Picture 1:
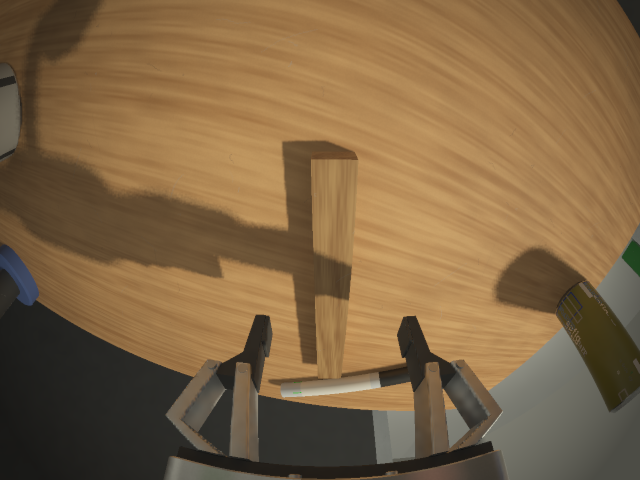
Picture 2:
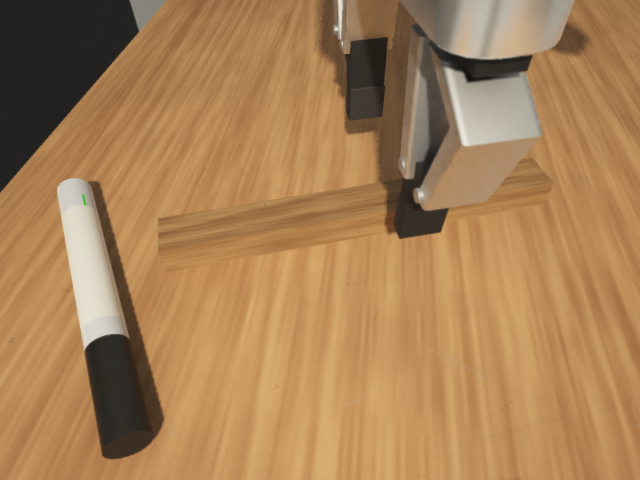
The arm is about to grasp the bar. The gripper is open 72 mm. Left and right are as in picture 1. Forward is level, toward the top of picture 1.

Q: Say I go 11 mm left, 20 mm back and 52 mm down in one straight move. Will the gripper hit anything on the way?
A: Yes
